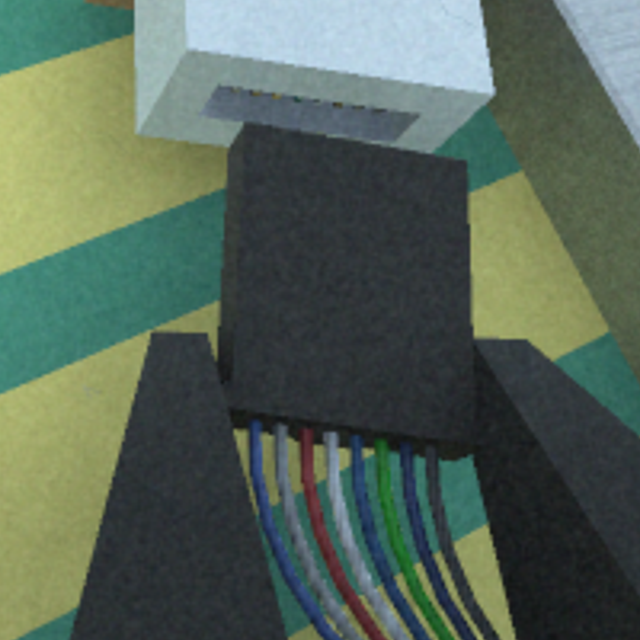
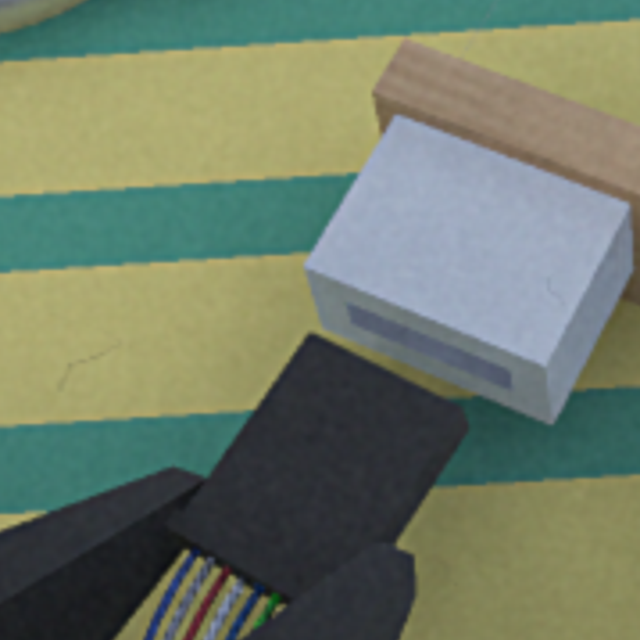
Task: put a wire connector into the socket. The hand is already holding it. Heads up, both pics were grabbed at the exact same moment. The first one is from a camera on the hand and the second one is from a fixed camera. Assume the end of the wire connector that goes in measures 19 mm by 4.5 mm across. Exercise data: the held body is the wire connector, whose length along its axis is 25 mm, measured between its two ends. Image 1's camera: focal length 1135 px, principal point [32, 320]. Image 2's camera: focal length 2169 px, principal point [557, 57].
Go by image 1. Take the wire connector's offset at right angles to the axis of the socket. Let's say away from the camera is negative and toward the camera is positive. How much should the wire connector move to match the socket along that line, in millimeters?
-5.2 mm
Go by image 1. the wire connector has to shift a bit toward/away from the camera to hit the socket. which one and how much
away, 5.2 mm
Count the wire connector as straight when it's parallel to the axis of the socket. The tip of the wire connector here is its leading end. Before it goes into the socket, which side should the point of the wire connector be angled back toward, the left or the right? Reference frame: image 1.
It should be angled back toward the left.
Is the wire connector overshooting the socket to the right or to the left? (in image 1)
right
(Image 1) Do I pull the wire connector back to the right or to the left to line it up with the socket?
left
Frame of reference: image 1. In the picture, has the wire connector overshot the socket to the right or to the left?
It has overshot to the right.
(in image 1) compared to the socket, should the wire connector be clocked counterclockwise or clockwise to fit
clockwise
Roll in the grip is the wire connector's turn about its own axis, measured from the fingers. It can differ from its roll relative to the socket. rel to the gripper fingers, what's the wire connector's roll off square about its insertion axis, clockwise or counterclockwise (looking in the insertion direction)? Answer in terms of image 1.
clockwise
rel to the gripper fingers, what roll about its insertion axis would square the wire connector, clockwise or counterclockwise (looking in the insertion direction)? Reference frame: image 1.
counterclockwise
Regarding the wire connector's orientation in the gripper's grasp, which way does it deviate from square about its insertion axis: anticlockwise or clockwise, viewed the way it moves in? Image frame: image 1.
Clockwise
